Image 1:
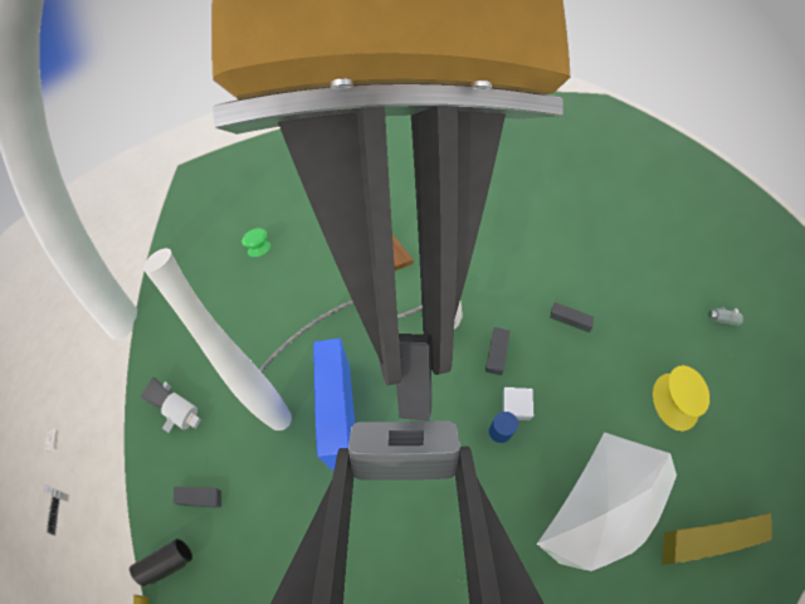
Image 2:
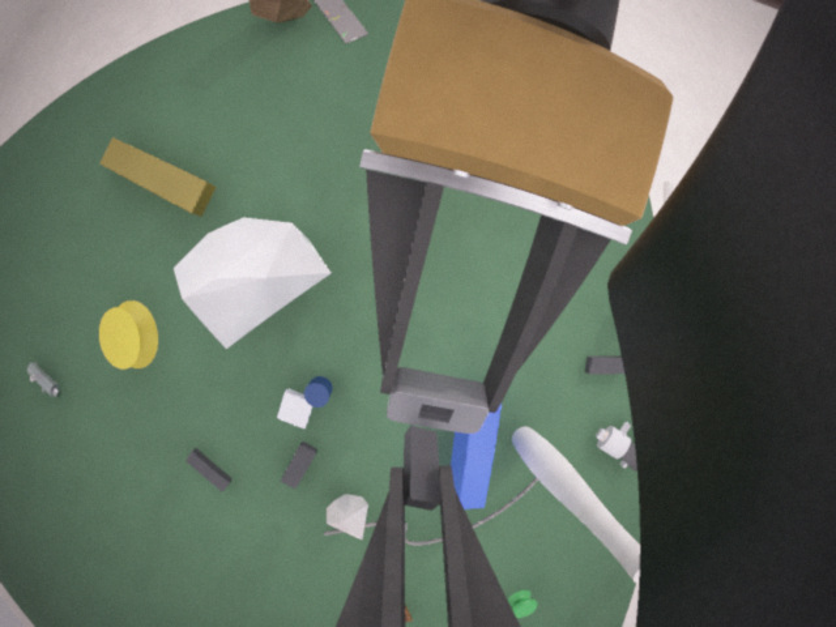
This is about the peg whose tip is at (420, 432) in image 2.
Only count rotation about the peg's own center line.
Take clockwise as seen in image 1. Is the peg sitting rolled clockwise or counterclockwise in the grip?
Clockwise
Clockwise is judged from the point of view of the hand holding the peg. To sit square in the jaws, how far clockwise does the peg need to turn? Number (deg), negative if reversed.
-26
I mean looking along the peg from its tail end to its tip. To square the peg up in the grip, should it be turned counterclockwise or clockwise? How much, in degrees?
26 deg counterclockwise
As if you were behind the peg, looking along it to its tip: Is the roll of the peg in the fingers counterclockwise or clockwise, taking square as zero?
Clockwise
